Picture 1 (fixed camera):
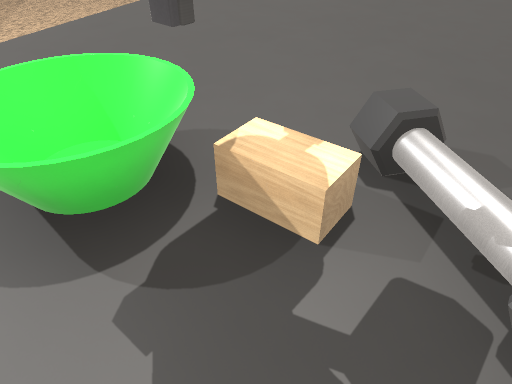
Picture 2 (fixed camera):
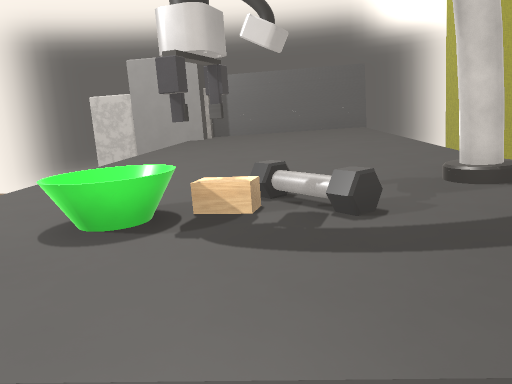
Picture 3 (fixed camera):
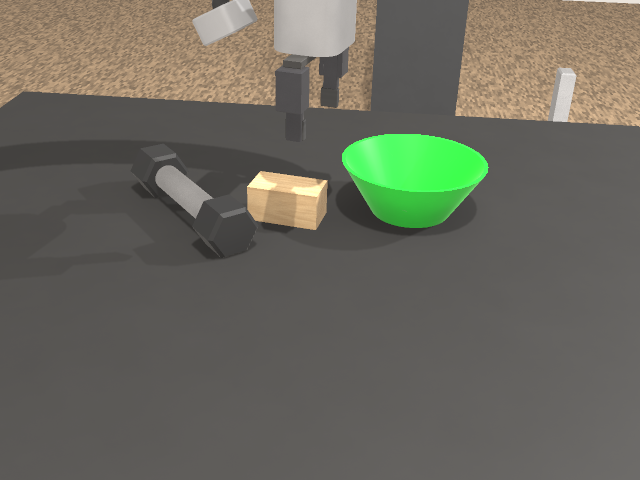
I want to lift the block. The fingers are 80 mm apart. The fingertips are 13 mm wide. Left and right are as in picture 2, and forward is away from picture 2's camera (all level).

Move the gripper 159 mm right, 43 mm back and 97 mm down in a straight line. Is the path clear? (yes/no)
no
